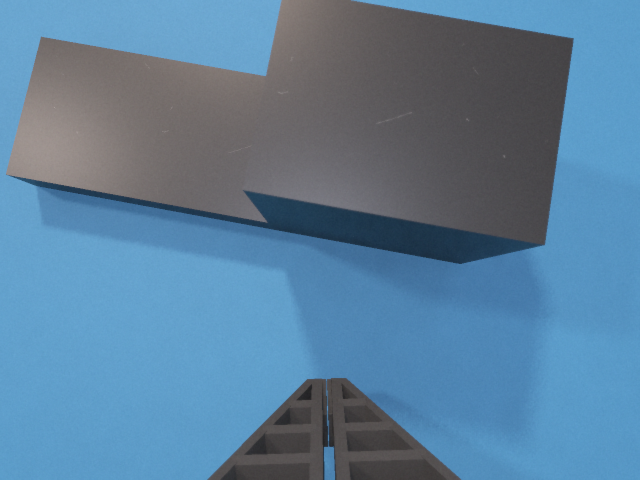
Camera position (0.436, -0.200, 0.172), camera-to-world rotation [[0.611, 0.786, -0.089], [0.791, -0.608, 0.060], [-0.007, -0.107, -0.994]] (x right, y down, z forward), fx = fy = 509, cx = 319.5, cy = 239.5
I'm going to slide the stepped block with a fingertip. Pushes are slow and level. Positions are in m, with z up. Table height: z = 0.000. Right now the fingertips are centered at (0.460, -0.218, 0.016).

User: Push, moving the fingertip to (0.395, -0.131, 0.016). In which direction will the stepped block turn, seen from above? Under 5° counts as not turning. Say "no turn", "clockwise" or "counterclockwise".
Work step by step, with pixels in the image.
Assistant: The push goes from (327, 394) to (416, 60).
In the image, it goes mostly up.
The center of mass is at (325, 149). Projected to the push's height, it's at (325, 159).
The push's line passes right of the center of mass.
Pushing up, right of the center of mass, turns it counterclockwise.
Answer: counterclockwise

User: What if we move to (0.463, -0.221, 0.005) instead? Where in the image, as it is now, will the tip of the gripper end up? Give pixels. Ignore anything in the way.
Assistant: (325, 399)

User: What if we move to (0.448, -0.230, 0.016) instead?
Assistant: (271, 386)
